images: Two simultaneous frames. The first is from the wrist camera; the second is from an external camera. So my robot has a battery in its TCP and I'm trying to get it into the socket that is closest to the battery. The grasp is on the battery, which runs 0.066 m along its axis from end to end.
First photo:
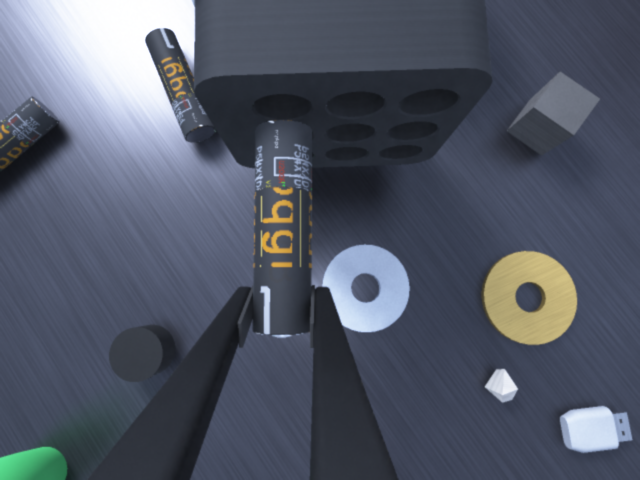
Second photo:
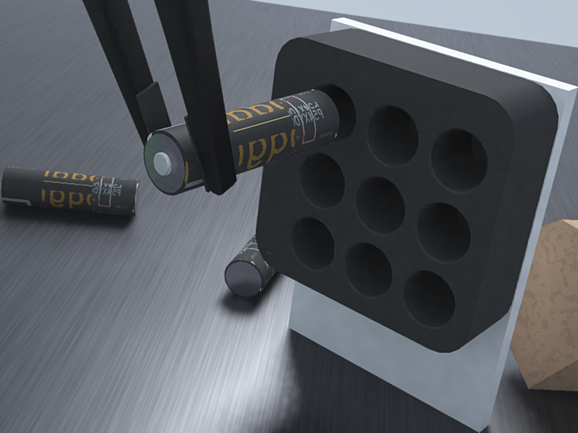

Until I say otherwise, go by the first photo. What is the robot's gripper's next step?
It's lined up and straight, so guide it straight in.
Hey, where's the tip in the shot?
(284, 129)
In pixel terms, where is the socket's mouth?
(282, 108)
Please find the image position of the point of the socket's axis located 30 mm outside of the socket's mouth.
(284, 197)
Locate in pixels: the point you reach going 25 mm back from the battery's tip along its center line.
(283, 205)
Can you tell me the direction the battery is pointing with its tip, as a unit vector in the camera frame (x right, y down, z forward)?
[0.00, -0.99, 0.10]
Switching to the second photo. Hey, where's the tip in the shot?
(318, 117)
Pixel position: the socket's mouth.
(331, 114)
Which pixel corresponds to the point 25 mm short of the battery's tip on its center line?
(264, 133)
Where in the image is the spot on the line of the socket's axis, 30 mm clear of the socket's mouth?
(271, 131)
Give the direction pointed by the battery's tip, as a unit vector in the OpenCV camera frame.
[0.66, -0.27, 0.70]
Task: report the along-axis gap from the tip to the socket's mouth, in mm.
7
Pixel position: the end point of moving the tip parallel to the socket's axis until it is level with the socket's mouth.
(331, 113)
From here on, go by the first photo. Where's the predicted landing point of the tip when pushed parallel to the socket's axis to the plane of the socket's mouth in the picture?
(283, 108)
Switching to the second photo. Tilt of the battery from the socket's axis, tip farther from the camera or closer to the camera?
Closer
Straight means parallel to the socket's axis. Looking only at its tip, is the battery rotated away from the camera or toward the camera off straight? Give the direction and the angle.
Toward the camera, 2°
